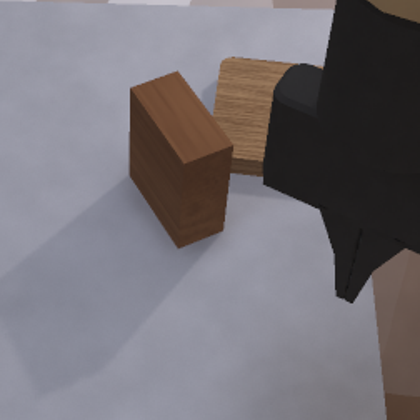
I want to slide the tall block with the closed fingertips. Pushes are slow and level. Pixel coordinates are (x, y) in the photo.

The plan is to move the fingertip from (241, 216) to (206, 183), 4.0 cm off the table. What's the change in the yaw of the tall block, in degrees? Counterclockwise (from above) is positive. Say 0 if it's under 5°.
0
